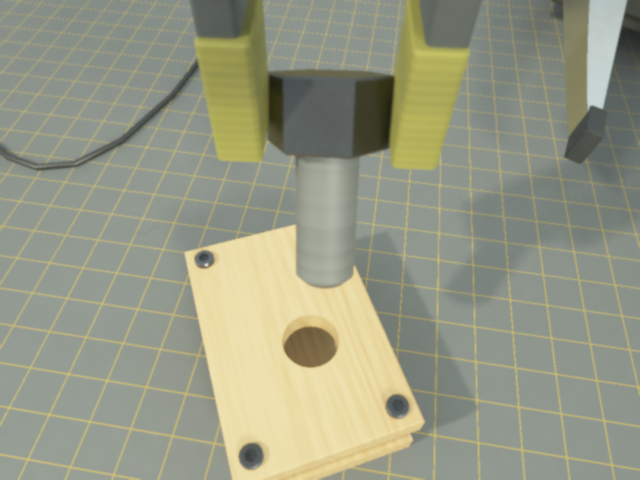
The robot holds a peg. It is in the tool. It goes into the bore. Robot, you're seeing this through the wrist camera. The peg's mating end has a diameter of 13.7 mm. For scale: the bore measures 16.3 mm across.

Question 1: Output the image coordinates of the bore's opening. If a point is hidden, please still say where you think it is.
[310, 340]
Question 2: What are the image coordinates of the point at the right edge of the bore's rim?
[339, 341]
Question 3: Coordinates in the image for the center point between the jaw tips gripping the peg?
[328, 135]
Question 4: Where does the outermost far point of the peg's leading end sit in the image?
[324, 270]
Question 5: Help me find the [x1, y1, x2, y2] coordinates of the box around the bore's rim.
[282, 314, 339, 367]
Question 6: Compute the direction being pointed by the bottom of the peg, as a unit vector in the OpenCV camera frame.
[-0.02, 0.92, 0.38]
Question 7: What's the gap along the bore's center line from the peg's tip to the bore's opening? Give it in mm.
30 mm
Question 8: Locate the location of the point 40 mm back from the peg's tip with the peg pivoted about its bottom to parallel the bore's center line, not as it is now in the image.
[331, 155]
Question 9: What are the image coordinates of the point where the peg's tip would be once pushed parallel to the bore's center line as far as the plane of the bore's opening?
[321, 335]
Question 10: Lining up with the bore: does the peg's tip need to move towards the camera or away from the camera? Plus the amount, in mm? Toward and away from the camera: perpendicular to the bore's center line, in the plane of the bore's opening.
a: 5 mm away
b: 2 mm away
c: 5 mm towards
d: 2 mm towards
d
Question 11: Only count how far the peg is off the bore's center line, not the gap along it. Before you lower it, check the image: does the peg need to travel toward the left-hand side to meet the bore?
Yes
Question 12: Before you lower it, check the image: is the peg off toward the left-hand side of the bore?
No
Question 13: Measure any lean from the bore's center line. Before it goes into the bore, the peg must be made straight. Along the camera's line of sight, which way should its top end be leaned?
Toward the camera
